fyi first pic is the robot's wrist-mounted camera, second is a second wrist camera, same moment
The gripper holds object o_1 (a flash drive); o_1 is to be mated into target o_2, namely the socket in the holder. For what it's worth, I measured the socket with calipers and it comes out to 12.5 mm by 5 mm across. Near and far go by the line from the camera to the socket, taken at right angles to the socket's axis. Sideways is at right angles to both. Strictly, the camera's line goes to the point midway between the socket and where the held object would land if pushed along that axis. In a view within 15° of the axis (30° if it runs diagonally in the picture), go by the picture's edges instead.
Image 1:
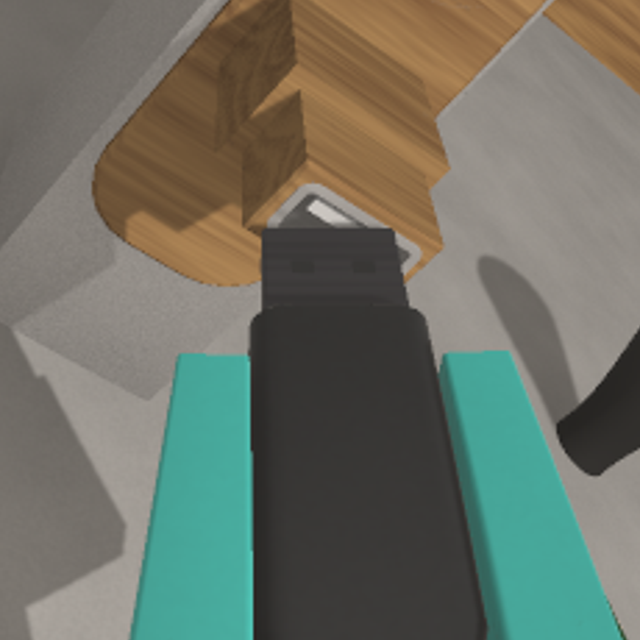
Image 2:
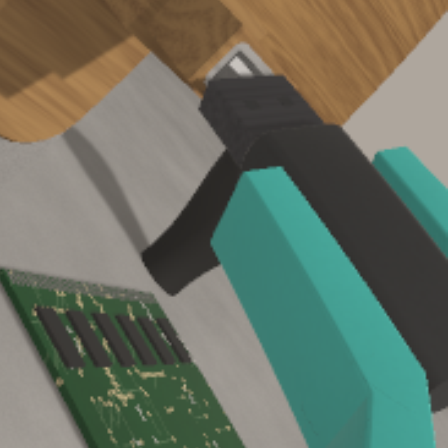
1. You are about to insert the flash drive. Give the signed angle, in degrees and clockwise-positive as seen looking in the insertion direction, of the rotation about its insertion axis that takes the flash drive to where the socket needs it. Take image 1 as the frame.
+36°
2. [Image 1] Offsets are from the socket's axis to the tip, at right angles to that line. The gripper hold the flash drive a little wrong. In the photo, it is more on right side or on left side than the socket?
Left side
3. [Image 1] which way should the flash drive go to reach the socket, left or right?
right
